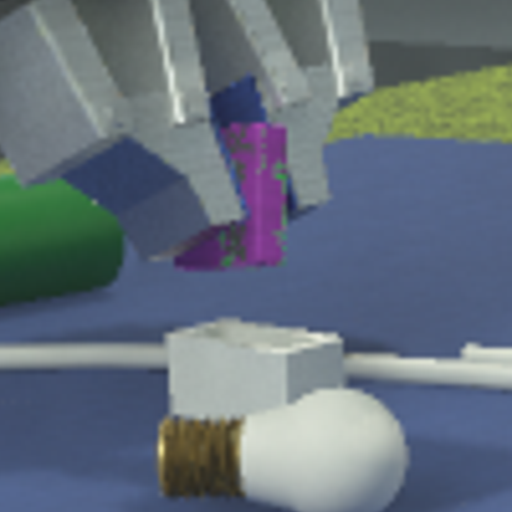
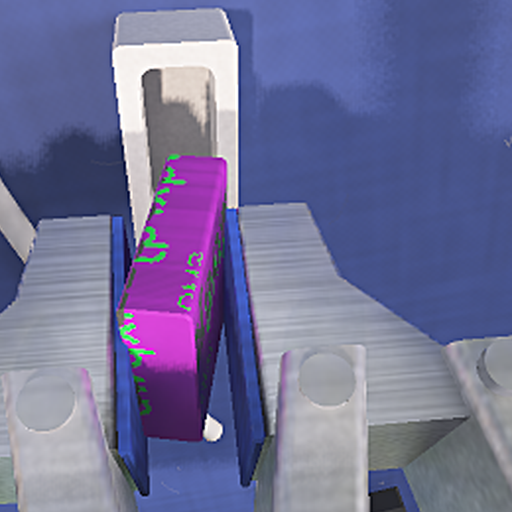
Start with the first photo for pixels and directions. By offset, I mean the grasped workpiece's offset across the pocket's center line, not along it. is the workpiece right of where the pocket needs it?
no

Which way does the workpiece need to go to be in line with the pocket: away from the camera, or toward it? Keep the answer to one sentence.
It needs to go toward the camera.

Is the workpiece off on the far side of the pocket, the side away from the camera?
Yes

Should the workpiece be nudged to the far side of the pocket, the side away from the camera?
No

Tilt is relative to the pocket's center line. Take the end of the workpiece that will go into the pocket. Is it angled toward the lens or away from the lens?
Toward the lens

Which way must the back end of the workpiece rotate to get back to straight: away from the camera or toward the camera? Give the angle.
Toward the camera, 15°

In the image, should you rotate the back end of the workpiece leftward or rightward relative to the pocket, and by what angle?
Leftward, 4°

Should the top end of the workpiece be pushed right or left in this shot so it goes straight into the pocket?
Left.
